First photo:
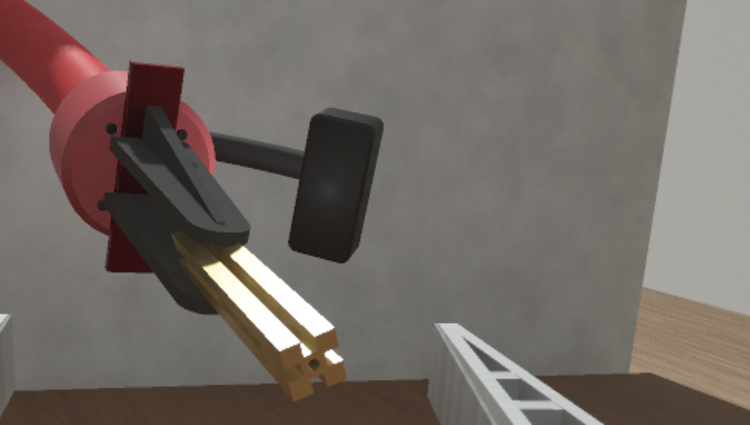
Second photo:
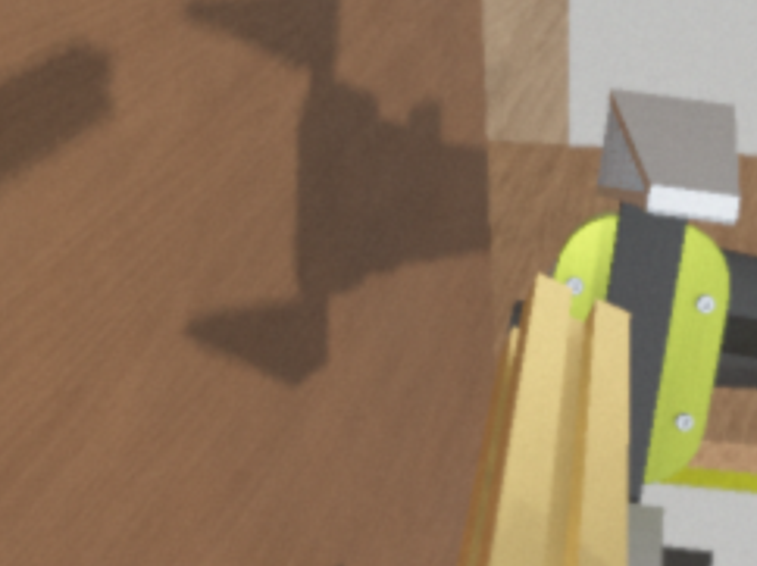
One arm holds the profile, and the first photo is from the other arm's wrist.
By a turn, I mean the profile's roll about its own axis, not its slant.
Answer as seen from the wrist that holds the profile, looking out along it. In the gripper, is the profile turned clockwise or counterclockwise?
clockwise

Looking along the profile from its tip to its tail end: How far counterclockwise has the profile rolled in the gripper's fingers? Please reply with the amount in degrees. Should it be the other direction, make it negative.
24

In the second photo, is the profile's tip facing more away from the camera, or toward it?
away

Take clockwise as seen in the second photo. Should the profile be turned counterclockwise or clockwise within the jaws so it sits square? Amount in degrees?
counterclockwise, 24°
